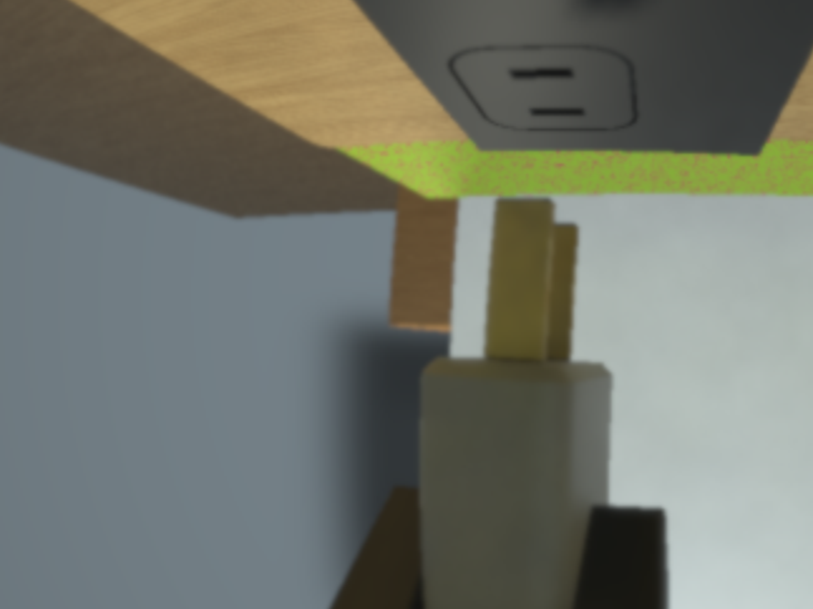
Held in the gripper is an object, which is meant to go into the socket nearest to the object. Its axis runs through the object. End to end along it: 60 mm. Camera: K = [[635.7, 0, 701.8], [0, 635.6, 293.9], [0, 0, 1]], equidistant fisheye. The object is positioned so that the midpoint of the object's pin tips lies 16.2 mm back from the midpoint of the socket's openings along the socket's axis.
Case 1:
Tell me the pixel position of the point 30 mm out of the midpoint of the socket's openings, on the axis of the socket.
[535, 333]
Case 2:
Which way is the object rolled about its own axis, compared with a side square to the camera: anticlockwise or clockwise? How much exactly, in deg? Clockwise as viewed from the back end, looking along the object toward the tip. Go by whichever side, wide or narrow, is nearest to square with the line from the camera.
16° anticlockwise
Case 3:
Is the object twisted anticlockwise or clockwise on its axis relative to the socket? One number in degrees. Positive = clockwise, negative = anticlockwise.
-4
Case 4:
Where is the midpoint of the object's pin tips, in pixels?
[541, 211]
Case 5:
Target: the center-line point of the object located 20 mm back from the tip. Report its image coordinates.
[529, 387]
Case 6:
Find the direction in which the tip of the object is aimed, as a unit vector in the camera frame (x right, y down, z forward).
[0.04, -0.99, 0.09]
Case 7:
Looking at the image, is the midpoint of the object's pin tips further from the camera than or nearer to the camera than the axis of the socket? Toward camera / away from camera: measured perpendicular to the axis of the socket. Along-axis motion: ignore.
nearer
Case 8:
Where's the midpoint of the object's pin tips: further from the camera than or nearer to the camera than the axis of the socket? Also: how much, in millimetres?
4.0 mm nearer
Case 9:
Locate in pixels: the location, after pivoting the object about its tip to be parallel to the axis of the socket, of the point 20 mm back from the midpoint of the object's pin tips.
[534, 388]
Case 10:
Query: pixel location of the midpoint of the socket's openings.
[549, 94]
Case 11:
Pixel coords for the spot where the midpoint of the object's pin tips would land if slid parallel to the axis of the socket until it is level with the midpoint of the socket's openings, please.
[551, 81]
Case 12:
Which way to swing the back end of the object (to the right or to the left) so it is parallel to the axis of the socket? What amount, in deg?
1° right
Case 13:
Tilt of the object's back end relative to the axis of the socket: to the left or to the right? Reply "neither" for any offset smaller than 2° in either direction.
neither
